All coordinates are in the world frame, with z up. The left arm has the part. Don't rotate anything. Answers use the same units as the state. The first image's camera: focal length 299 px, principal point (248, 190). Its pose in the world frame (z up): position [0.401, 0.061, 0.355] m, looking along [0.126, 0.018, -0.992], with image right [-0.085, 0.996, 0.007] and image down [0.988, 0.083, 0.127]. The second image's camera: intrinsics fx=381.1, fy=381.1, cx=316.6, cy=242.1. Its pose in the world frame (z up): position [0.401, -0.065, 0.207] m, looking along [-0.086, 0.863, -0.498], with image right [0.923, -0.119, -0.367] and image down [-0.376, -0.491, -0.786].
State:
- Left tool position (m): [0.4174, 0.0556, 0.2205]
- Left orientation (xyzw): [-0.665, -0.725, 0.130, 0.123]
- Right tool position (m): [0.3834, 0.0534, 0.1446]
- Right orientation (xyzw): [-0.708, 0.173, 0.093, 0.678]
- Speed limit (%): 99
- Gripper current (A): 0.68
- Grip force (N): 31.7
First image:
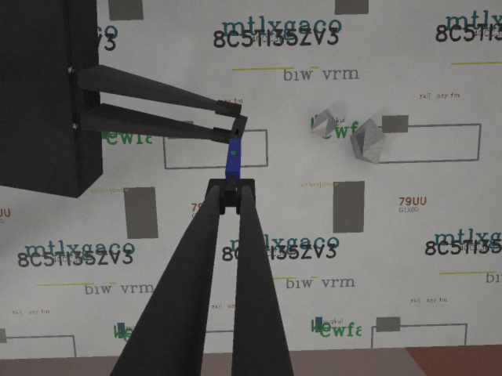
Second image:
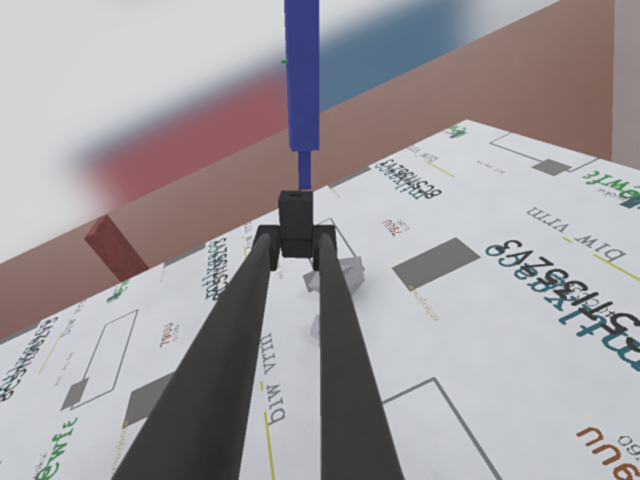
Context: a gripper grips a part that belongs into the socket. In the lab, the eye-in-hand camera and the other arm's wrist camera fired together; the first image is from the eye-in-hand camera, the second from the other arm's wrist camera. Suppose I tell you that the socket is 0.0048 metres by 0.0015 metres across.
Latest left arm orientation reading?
[-0.665, -0.725, 0.130, 0.123]
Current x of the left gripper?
0.4174
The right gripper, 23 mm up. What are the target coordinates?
[0.3834, 0.0534, 0.1676]
